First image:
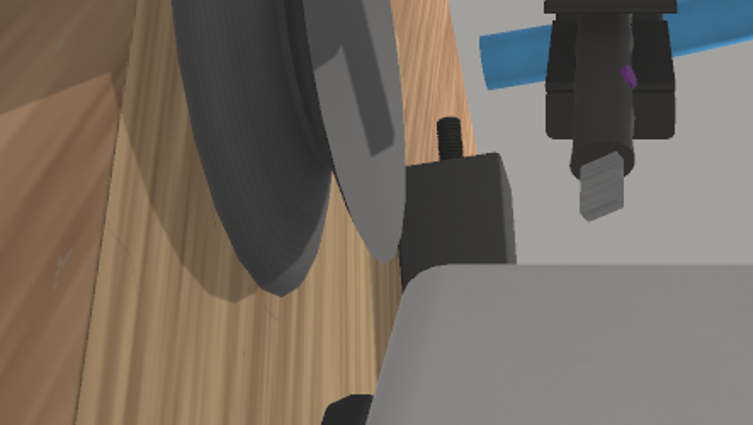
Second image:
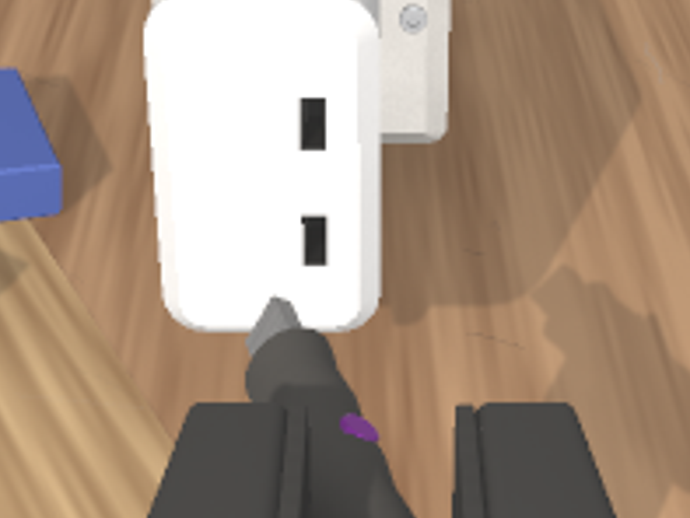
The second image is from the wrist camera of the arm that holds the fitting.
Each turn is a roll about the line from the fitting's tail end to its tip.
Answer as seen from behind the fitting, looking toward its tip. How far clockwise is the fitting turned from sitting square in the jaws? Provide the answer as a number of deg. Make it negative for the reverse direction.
+31

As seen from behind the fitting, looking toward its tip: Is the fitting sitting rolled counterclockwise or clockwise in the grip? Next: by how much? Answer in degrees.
31° clockwise

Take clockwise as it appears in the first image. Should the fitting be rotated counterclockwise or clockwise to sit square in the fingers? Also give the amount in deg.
31° clockwise

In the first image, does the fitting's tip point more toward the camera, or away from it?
toward
